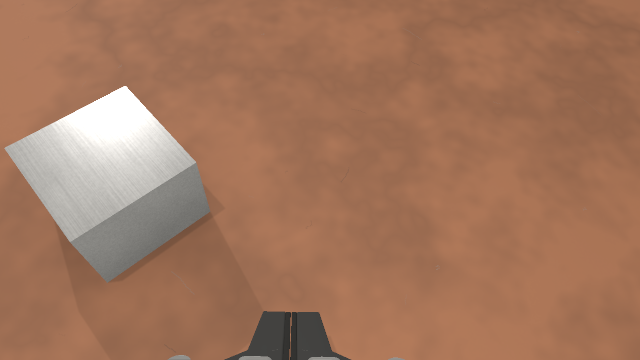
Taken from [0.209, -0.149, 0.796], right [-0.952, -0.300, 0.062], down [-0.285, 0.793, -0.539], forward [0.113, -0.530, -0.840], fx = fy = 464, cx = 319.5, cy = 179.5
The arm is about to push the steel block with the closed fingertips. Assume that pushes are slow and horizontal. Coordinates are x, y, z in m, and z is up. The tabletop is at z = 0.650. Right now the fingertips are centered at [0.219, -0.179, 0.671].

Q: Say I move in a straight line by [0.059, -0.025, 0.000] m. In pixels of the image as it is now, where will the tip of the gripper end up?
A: [136, 194]

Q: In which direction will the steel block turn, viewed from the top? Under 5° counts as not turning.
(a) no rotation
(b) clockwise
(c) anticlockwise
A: a
